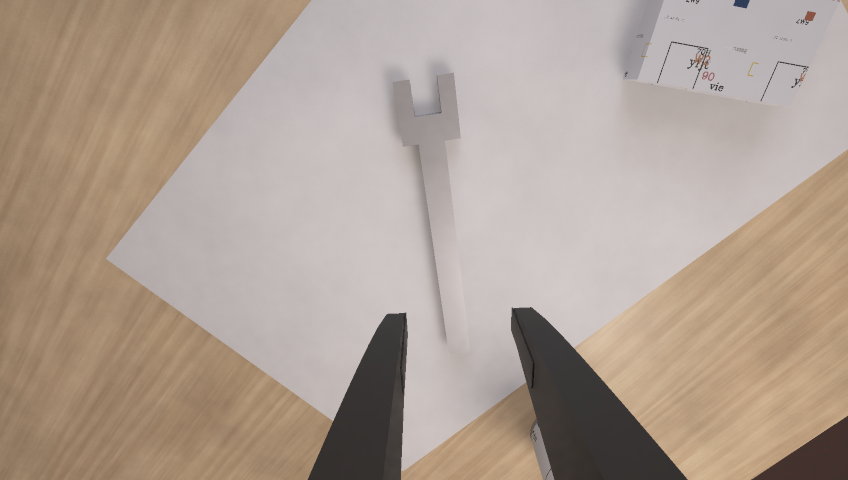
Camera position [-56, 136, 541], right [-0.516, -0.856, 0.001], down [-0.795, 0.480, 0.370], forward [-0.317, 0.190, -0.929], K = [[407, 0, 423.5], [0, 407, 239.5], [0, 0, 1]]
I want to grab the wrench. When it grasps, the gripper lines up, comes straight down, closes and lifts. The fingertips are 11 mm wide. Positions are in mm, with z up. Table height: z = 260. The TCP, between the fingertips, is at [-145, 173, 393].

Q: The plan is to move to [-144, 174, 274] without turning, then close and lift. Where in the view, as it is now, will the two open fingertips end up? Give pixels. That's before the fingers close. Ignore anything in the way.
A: [411, 226] and [474, 223]

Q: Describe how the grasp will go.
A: The fingers miss it, and close on air.
